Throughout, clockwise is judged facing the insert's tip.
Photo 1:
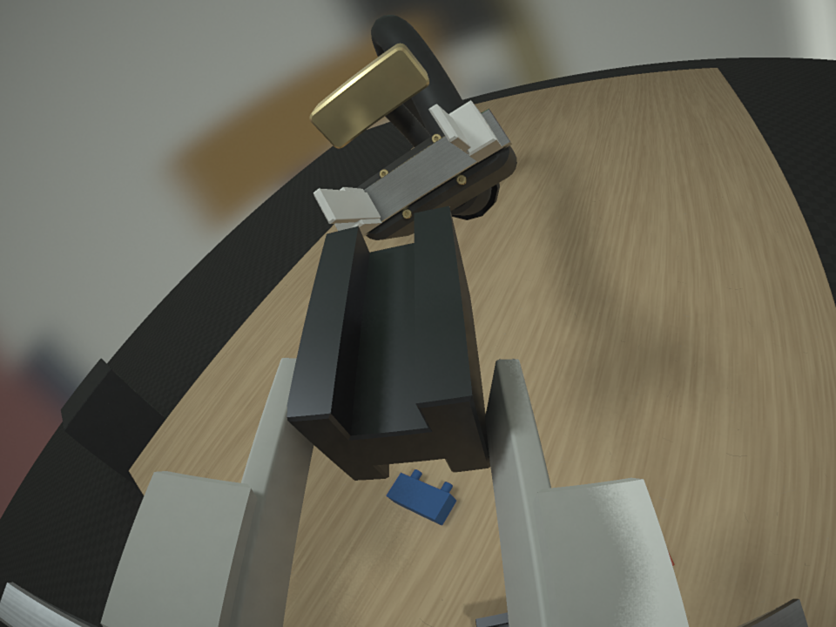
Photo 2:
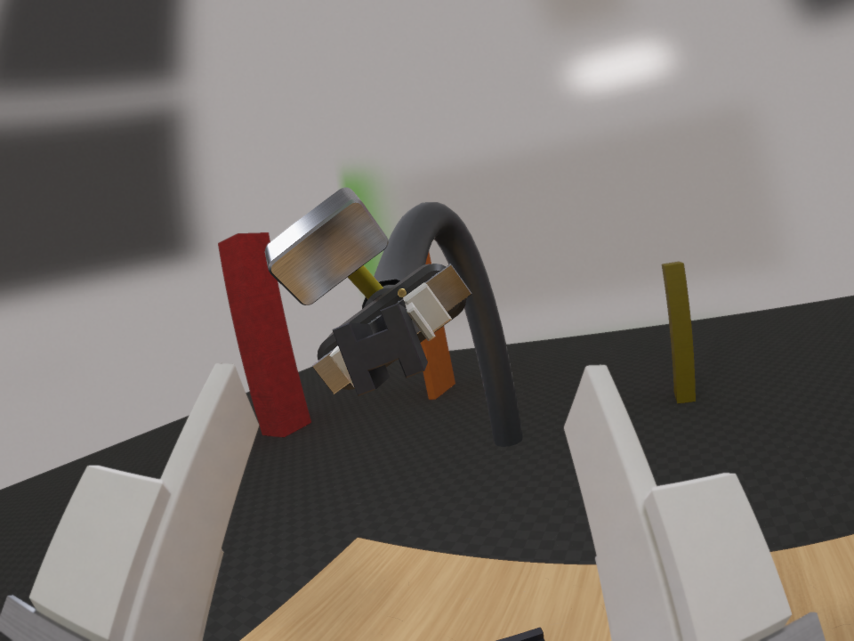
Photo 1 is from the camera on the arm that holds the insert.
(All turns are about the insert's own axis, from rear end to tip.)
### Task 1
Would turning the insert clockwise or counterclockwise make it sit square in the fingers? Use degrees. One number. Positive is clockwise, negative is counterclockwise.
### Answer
-14
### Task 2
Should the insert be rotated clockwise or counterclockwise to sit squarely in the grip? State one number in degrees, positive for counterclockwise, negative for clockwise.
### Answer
+14
